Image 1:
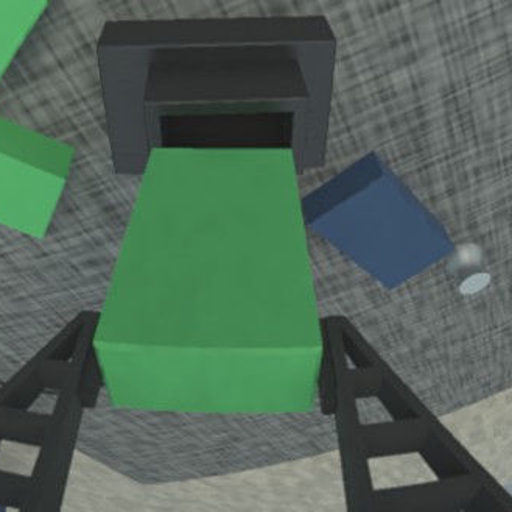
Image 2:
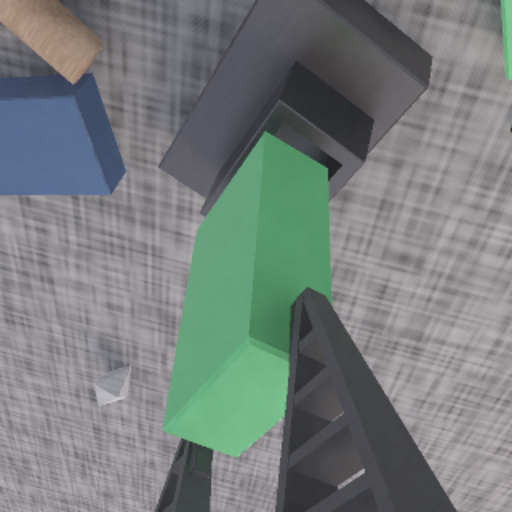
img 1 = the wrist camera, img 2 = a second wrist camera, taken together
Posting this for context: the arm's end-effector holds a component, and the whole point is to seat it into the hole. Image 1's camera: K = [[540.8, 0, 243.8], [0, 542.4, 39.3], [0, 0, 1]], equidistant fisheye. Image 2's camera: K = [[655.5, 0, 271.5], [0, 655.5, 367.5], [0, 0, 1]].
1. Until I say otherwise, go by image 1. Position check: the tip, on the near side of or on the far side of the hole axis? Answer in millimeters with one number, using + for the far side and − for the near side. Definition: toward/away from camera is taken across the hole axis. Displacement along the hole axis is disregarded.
4

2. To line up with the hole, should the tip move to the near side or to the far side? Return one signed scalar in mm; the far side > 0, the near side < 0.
-4

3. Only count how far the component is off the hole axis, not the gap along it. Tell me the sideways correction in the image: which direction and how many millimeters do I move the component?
Right, 2 mm

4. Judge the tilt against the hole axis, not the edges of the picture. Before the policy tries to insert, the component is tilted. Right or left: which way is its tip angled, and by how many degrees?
Right, 4 degrees

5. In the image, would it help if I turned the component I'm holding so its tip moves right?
No

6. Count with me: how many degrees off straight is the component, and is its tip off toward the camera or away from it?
9 degrees, away from the camera.
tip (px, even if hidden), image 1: (222, 177)
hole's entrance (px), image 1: (227, 142)
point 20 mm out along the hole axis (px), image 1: (230, 186)
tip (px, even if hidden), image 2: (259, 198)
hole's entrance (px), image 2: (276, 190)
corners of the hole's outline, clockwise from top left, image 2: (283, 122), (342, 164), (270, 247), (217, 213)
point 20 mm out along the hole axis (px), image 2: (261, 230)
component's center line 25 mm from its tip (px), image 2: (254, 257)
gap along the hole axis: 11 mm
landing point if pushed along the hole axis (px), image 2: (267, 177)
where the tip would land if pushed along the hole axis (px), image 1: (220, 154)
